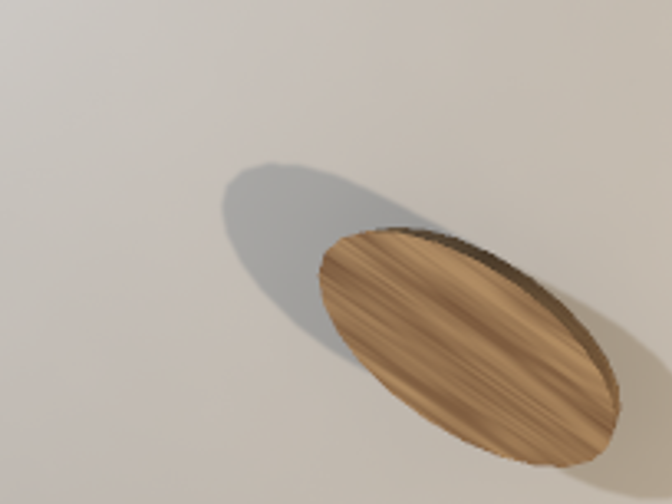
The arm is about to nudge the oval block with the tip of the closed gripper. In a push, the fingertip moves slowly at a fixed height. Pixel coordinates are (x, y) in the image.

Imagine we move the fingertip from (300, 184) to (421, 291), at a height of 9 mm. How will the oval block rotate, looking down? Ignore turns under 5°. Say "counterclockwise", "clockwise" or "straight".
straight
